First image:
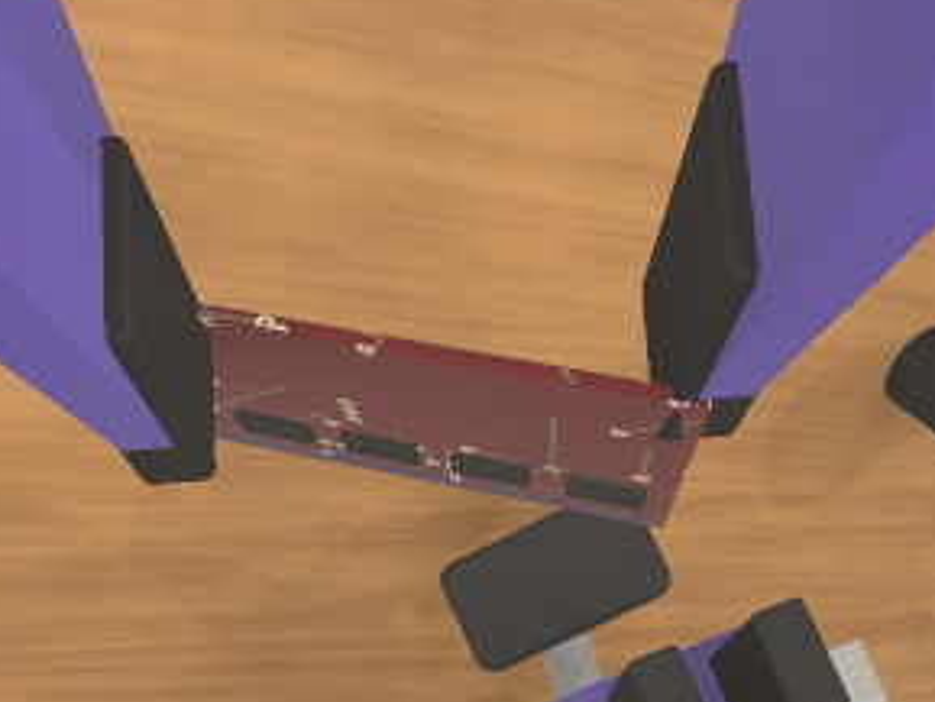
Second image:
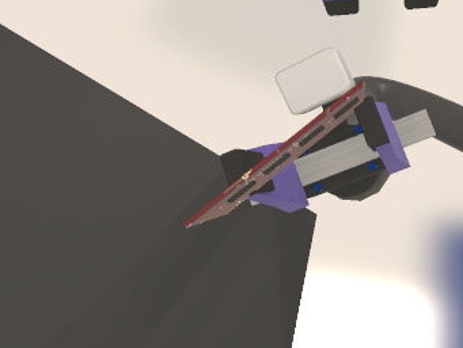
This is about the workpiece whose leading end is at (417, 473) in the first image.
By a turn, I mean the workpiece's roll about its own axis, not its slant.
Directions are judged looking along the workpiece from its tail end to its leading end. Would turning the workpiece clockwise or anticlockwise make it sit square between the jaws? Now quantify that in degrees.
Anticlockwise, 18°

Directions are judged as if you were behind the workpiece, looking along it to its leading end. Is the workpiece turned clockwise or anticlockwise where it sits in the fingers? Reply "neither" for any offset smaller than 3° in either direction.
Clockwise

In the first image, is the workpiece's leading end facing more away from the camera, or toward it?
Away

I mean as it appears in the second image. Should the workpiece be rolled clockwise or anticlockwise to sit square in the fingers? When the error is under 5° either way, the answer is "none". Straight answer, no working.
Clockwise
